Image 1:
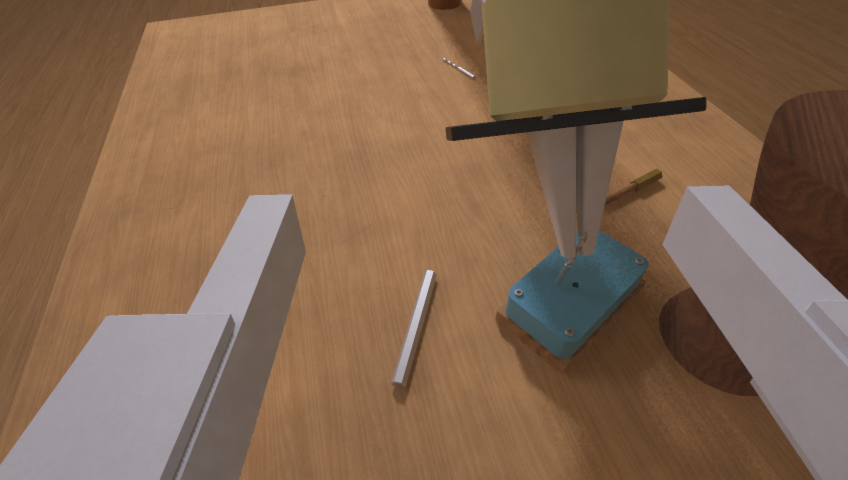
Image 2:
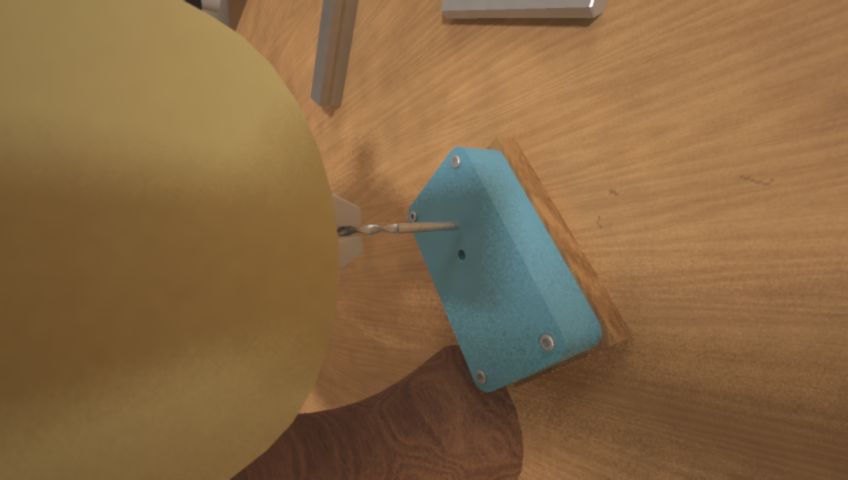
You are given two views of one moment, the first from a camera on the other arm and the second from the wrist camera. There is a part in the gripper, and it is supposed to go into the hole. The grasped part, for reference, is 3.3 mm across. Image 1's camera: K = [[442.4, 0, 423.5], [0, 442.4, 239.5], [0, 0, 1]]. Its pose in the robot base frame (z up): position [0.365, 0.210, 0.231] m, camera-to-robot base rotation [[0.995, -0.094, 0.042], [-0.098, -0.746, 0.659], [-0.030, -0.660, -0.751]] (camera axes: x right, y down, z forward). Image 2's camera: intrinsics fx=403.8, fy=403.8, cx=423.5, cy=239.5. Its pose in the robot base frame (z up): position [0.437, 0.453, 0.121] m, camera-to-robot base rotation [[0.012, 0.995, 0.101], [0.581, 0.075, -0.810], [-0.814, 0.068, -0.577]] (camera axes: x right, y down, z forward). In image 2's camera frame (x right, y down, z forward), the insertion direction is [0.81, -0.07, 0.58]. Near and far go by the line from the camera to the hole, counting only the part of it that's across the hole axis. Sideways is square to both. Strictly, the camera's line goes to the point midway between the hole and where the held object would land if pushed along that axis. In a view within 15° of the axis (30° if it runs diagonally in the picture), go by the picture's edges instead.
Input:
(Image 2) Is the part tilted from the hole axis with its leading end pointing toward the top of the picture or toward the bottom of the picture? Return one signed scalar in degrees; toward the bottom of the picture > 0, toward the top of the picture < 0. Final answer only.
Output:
1
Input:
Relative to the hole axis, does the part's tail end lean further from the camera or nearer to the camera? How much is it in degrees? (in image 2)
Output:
10 degrees further
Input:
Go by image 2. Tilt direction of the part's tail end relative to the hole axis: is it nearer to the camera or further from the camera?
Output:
Further
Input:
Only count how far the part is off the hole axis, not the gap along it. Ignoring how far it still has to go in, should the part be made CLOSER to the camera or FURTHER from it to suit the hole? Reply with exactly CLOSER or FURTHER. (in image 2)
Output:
FURTHER
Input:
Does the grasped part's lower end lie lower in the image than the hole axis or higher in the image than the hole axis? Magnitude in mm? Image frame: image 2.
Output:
11 mm higher
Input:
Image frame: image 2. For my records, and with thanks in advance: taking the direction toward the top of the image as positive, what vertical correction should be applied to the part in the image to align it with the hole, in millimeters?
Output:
-11 mm
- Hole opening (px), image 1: [576, 284]
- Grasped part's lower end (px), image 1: [557, 283]
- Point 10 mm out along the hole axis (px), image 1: [580, 273]
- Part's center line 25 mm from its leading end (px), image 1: [569, 261]
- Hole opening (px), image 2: [461, 255]
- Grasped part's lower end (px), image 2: [458, 225]
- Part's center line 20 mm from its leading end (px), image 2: [404, 228]
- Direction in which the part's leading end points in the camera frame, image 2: [0.90, -0.06, 0.43]
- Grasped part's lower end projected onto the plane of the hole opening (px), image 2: [462, 225]
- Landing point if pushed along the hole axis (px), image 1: [556, 285]
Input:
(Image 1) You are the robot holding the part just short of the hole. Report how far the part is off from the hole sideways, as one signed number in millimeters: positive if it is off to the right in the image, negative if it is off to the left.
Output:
-9 mm
